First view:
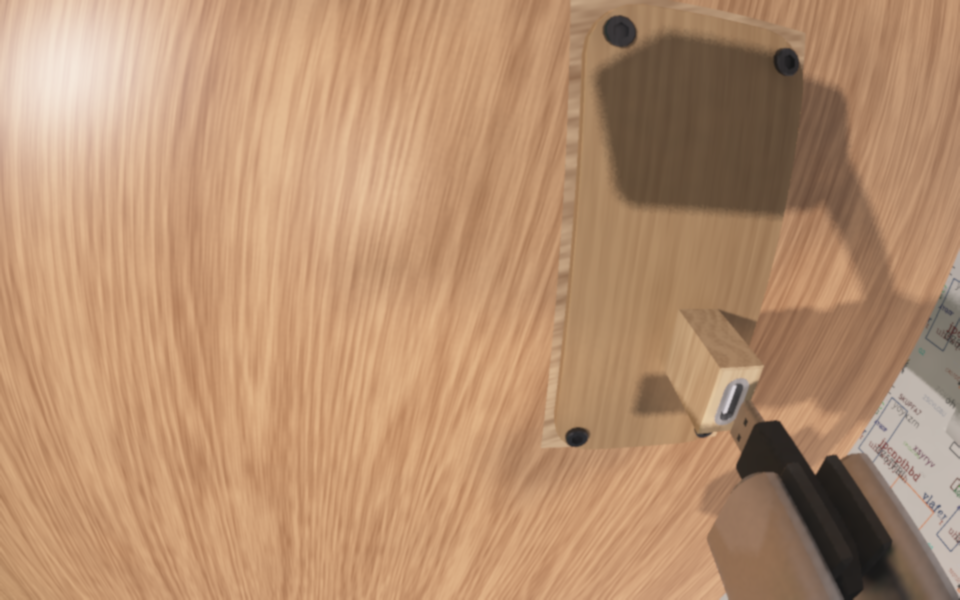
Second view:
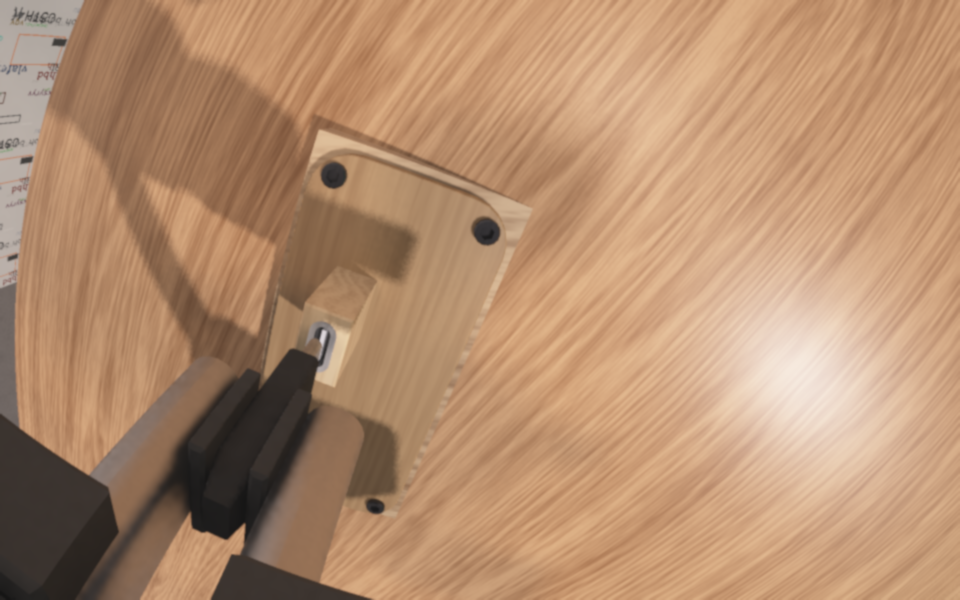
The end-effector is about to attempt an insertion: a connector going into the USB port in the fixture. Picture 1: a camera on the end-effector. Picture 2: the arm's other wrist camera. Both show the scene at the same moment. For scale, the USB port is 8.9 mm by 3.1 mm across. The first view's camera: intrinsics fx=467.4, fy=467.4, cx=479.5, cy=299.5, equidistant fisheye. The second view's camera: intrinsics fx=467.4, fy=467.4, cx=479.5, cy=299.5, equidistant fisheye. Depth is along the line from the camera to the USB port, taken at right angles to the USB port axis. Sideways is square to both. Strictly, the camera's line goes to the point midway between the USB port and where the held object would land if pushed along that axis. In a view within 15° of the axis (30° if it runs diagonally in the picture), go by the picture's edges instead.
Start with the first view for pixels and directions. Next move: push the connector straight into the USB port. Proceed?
Yes. It's lined up and straight, so push it straight in.
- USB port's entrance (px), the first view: (731, 402)
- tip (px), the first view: (740, 417)
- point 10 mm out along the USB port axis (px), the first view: (754, 439)
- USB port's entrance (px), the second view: (319, 347)
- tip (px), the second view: (312, 357)
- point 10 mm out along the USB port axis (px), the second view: (301, 375)
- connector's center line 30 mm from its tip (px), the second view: (243, 469)
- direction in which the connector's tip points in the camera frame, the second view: [0.00, -0.37, 0.93]
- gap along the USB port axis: 4.1 mm
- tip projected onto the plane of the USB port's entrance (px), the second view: (319, 346)
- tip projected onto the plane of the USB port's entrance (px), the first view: (731, 402)
